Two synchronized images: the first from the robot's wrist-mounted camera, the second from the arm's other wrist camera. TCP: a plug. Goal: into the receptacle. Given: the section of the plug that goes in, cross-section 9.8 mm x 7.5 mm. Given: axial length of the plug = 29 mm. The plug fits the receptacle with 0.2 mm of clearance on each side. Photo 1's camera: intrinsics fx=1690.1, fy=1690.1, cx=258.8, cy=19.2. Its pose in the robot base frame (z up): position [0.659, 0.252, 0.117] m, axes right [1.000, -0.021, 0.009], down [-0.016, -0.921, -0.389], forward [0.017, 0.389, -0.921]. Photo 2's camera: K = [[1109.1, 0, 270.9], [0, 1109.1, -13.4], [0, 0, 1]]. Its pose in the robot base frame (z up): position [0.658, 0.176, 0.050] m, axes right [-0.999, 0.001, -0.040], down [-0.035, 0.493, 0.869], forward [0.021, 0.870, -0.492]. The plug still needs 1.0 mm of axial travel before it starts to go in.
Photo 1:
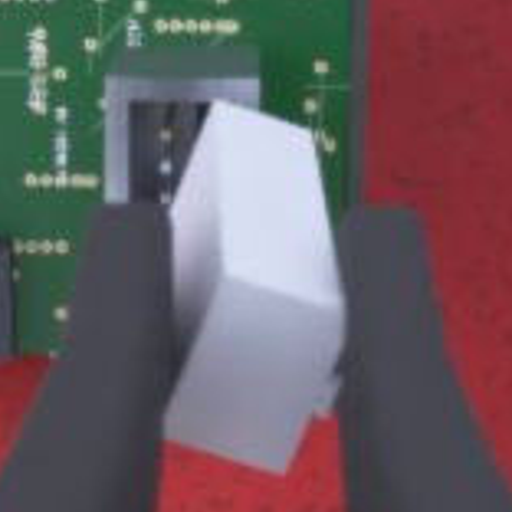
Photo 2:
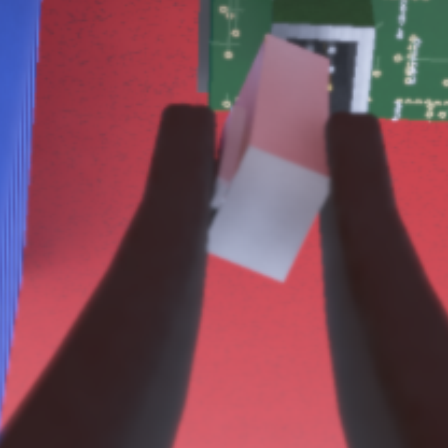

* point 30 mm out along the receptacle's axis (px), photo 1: (158, 305)
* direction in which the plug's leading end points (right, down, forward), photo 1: [-0.04, -0.32, 0.95]
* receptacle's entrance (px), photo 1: (181, 168)

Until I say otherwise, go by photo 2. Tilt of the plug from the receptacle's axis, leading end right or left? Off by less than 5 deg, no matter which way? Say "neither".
neither

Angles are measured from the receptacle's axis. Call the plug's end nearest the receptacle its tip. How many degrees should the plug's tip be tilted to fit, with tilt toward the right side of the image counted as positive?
-2°
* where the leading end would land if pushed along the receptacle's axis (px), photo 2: (281, 77)

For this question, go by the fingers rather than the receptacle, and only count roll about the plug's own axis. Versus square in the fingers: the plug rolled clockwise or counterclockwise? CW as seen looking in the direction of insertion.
clockwise
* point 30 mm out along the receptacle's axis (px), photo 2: (326, 258)
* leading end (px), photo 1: (239, 170)
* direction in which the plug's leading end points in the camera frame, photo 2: [0.05, -0.32, 0.95]
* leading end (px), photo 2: (280, 82)
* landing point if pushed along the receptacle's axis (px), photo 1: (239, 167)
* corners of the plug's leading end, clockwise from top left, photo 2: (267, 32), (329, 58), (294, 130), (233, 105)
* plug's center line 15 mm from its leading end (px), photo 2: (274, 142)

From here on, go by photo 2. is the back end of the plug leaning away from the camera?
no

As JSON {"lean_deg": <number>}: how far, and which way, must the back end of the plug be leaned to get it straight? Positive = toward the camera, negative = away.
{"lean_deg": -9}

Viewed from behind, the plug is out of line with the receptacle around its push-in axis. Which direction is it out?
Clockwise

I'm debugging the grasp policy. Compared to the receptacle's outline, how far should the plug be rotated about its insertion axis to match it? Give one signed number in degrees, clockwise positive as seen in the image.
-20°
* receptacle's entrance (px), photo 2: (319, 78)

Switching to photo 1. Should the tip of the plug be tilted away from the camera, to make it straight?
Yes
